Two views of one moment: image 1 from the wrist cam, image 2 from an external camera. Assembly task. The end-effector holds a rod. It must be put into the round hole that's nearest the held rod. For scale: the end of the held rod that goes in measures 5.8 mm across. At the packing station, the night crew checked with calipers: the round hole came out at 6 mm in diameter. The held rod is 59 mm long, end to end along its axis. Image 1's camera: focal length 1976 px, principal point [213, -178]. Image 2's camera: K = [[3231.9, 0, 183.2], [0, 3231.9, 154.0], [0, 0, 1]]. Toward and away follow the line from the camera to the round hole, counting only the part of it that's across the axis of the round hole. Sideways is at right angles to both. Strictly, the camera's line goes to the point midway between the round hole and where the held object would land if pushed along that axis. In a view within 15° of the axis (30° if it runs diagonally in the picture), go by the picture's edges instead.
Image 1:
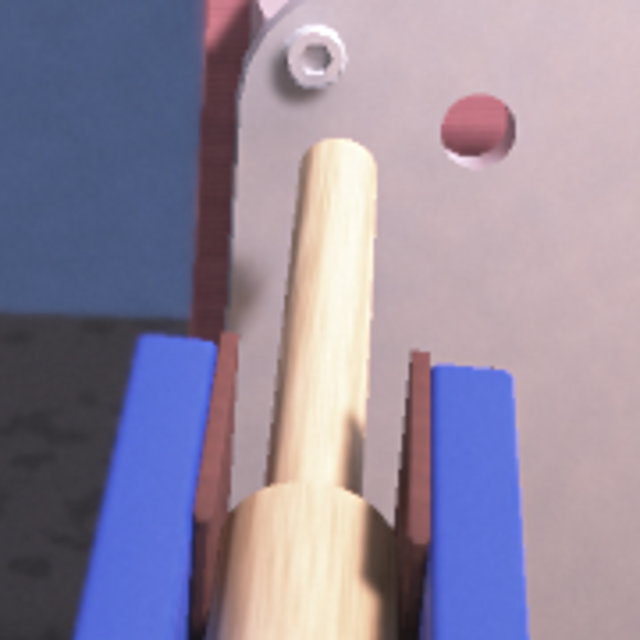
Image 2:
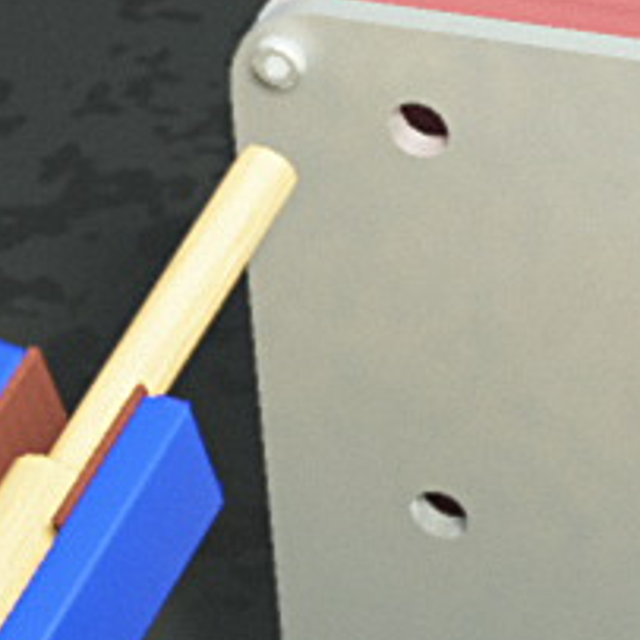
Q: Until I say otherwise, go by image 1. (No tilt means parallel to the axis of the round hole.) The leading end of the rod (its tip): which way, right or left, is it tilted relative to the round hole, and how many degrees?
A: Right, 16.4°
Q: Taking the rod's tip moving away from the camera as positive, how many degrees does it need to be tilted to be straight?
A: 9.7°
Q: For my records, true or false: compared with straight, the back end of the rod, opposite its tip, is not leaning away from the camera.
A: False
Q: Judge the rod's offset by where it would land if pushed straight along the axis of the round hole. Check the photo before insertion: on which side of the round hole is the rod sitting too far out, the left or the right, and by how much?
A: The left, 10.8 mm
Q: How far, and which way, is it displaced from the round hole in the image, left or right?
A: 10.8 mm left
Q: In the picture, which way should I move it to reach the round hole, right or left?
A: right
